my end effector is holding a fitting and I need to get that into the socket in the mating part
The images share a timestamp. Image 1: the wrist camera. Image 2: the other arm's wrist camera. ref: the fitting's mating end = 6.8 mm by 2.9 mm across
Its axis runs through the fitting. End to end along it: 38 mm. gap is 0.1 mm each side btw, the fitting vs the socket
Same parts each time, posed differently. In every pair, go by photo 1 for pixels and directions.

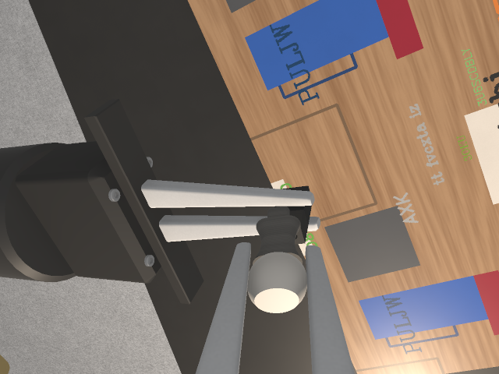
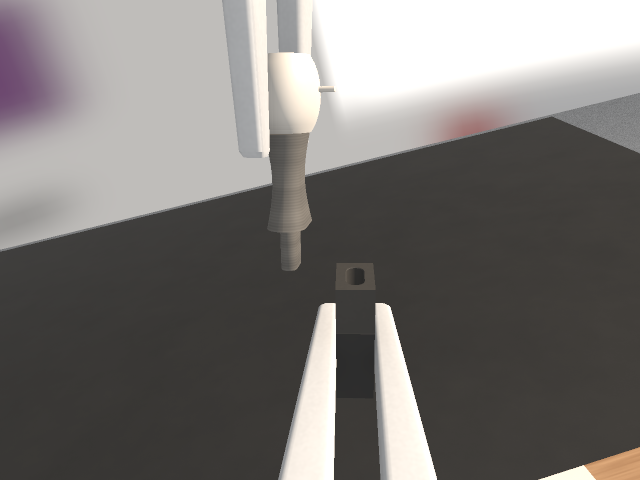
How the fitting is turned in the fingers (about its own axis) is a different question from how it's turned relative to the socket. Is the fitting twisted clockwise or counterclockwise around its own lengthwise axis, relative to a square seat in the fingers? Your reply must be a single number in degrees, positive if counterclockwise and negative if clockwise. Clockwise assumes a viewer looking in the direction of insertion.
11

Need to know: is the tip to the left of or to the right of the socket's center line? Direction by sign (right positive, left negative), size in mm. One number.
-4

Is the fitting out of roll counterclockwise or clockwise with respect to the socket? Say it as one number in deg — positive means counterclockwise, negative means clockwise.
-6

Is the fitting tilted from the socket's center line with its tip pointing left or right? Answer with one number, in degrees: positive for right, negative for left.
-8
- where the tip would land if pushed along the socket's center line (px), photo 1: (279, 207)
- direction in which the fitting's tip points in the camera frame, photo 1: [0.07, -0.53, 0.85]

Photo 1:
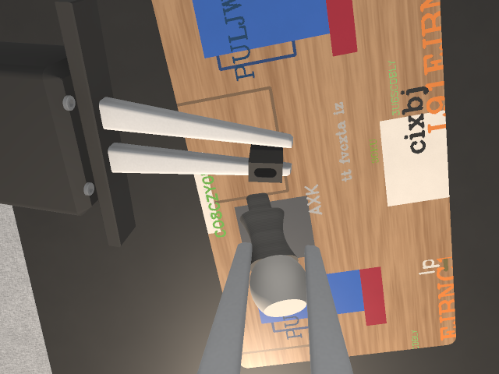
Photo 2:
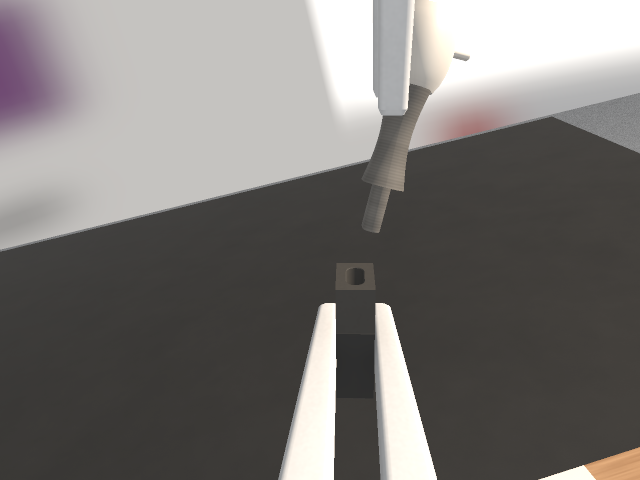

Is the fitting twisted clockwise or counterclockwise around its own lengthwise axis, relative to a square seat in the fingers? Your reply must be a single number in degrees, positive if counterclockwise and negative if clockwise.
-2

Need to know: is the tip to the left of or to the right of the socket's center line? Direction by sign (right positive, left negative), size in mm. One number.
-2

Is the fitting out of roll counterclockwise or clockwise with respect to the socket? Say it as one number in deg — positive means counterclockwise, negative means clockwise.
0

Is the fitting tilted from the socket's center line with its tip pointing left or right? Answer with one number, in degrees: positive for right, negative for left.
-15
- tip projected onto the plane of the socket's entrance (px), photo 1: (258, 179)
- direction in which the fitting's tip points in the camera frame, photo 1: [-0.17, -0.72, 0.68]

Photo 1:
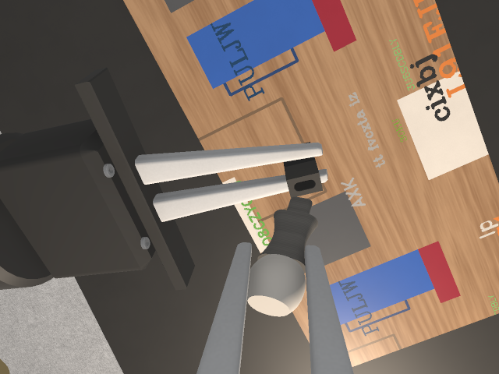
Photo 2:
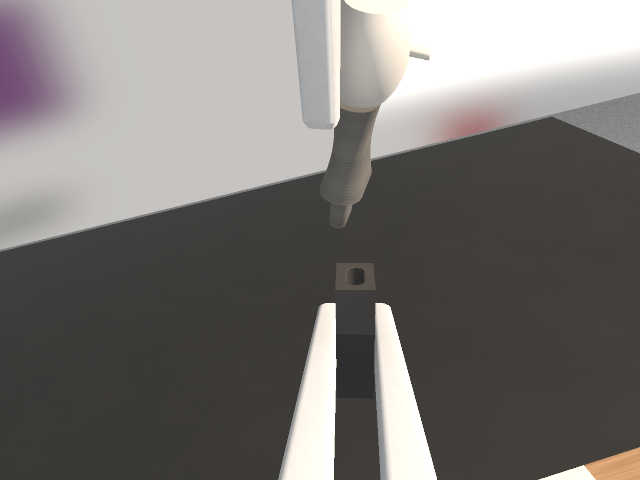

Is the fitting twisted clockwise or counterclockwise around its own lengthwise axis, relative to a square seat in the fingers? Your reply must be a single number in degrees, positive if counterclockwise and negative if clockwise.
3

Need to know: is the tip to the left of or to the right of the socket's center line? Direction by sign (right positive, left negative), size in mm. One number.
-2

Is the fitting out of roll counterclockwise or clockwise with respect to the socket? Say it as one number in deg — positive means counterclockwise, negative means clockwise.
-14

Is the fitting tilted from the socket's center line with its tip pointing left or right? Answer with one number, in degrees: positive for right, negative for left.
20
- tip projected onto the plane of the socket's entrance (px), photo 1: (297, 180)
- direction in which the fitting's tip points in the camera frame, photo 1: [0.30, -0.66, 0.69]

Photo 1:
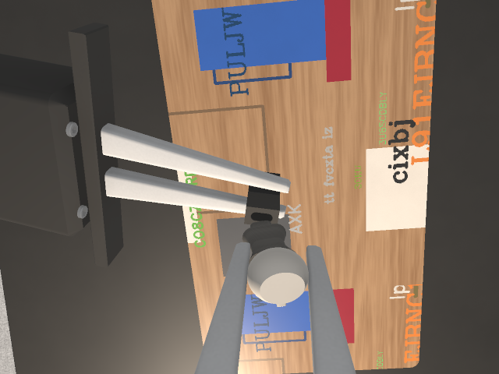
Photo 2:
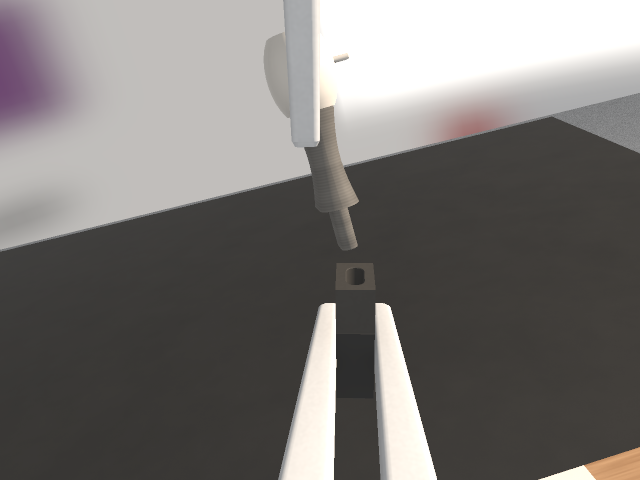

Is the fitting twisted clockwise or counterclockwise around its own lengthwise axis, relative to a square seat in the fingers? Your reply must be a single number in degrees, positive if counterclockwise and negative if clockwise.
8

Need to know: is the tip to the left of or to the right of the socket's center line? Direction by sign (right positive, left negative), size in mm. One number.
0

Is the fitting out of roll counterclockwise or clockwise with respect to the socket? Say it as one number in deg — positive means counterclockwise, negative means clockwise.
13

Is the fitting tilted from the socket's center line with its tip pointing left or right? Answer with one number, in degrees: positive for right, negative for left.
-10
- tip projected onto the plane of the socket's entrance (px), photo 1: (261, 213)
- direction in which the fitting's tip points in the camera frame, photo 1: [-0.11, -0.31, 0.94]

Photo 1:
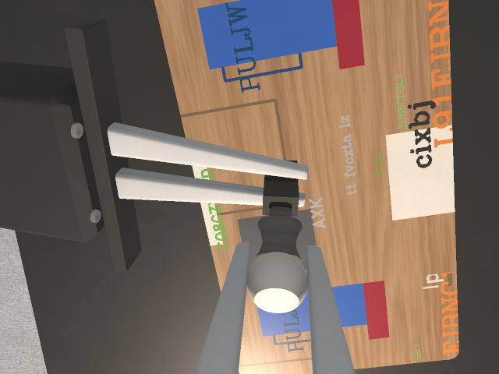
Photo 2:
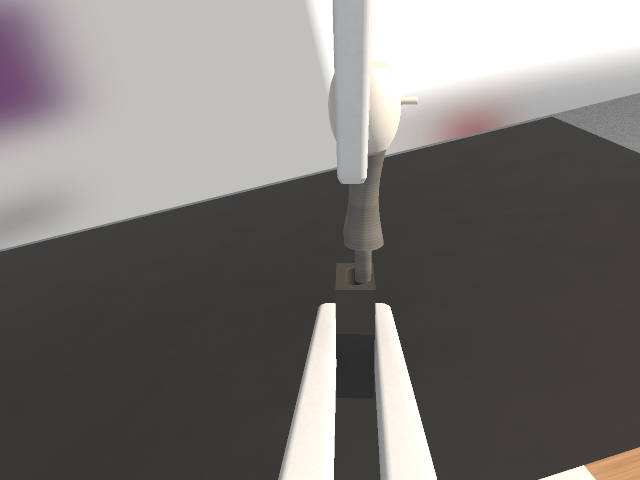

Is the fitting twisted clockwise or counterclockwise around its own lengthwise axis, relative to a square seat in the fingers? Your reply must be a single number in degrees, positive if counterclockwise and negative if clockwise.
0

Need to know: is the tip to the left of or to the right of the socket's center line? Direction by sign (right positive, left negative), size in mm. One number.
0

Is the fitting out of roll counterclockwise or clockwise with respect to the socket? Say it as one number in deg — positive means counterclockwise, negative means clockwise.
1

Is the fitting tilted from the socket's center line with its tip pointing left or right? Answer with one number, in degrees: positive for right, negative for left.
1
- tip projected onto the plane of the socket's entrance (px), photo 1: (280, 210)
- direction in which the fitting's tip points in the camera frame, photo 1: [0.09, -0.53, 0.85]

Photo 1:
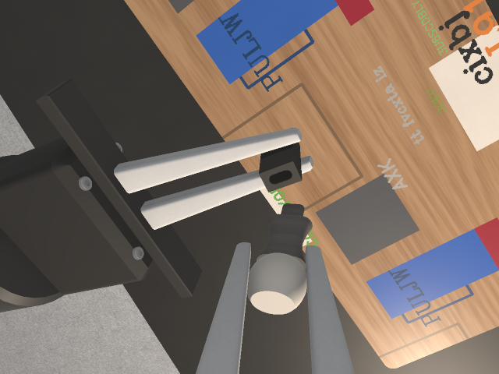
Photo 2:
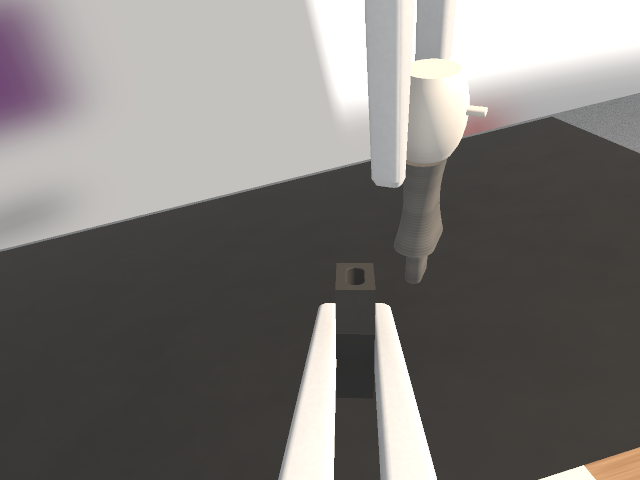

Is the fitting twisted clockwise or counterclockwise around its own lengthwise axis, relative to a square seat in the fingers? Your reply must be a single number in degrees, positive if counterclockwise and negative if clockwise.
5

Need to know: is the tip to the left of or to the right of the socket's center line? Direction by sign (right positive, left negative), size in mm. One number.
4

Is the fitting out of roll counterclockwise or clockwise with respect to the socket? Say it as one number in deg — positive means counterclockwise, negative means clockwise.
-21

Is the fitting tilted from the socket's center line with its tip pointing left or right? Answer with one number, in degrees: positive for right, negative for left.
9
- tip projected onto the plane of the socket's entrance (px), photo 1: (293, 206)
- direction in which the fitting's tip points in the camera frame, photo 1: [0.22, -0.58, 0.79]
